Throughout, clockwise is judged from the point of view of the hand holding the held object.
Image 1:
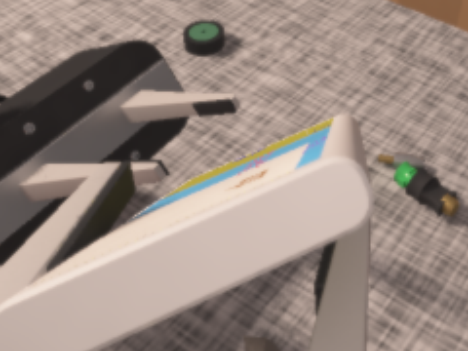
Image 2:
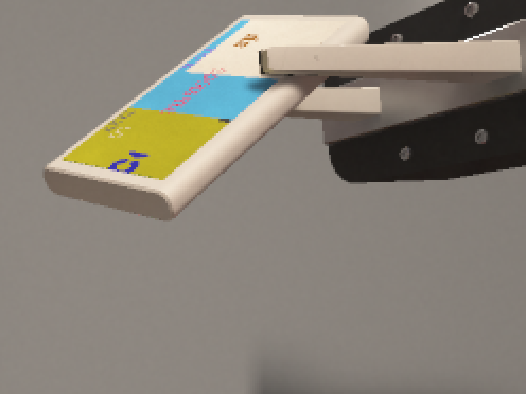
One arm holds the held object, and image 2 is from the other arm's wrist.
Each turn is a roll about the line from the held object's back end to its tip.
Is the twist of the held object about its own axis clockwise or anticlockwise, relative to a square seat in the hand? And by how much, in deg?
anticlockwise, 26°
